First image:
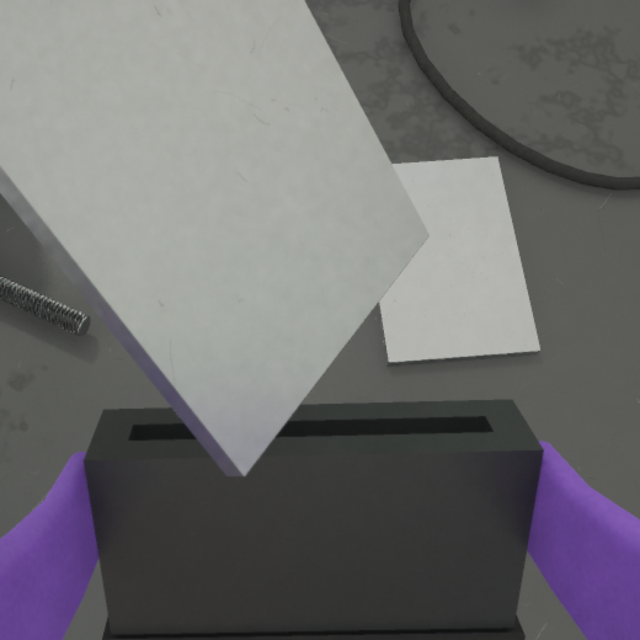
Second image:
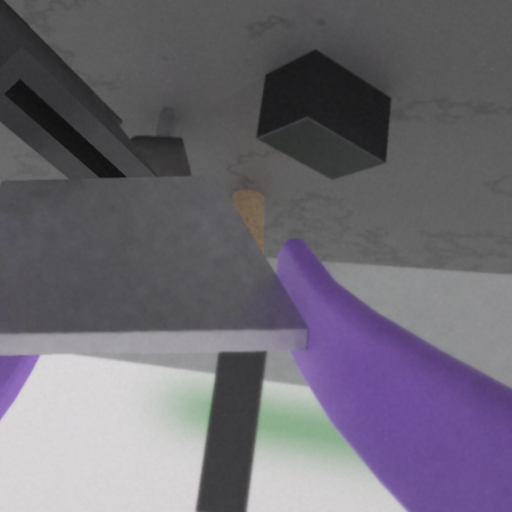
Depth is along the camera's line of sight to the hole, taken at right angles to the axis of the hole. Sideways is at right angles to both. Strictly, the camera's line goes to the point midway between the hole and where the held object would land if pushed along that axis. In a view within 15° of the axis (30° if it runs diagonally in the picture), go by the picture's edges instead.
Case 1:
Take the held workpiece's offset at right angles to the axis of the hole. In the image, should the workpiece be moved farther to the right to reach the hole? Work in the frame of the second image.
No
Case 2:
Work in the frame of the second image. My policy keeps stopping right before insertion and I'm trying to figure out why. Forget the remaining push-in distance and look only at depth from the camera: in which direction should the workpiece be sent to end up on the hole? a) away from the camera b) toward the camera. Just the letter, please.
b
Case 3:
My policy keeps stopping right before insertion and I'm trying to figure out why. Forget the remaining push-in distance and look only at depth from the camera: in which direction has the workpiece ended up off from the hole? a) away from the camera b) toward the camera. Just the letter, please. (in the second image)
a
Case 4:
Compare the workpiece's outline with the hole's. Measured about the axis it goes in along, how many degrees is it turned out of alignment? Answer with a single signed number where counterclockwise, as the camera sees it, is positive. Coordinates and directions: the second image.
+50 degrees
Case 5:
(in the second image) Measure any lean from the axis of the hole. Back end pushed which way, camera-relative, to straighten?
Away from the camera.
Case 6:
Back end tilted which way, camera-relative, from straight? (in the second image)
Toward the camera.
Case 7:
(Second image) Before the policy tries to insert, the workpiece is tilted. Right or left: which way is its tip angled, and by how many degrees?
Right, 8 degrees
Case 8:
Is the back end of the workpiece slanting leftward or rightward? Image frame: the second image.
It slants leftward.
